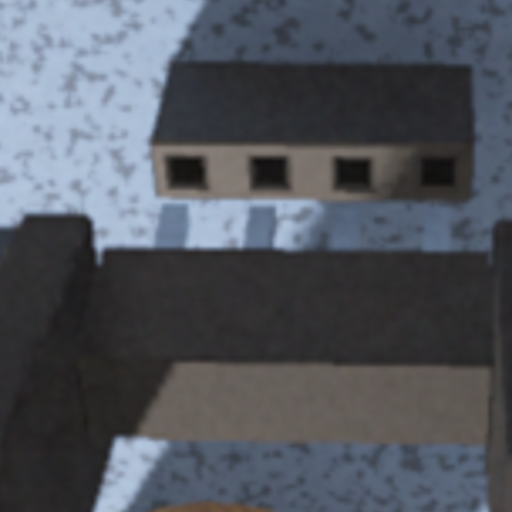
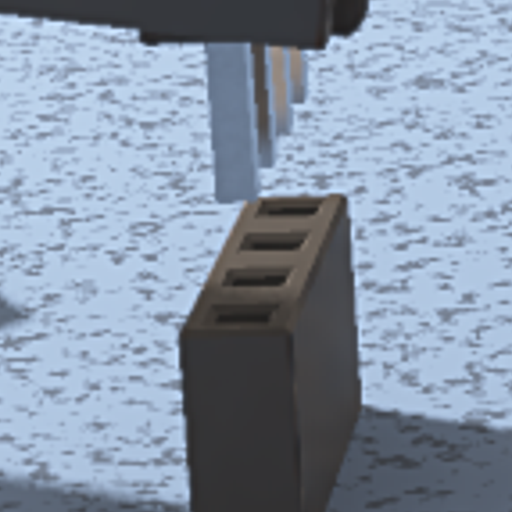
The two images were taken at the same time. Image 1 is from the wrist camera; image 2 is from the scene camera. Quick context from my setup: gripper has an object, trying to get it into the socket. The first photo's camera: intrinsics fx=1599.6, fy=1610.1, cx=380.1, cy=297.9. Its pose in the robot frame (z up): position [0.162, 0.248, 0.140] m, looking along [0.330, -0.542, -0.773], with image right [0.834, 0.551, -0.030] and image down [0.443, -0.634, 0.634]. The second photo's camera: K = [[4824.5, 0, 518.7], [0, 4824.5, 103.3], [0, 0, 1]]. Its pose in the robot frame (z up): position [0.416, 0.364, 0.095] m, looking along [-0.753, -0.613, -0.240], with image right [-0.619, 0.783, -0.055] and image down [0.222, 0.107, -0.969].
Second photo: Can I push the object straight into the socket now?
Yes. It's lined up and straight, so slide it straight in.
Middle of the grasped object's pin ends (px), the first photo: (306, 215)
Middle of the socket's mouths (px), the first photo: (312, 173)
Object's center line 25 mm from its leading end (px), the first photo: (285, 403)
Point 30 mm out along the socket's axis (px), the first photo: (288, 387)
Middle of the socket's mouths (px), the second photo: (266, 258)
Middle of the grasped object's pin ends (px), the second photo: (264, 146)
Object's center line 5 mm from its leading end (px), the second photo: (259, 68)
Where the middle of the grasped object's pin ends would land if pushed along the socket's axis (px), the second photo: (272, 258)
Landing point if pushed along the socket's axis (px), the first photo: (311, 170)

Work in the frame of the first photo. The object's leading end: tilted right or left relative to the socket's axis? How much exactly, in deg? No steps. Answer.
0 degrees
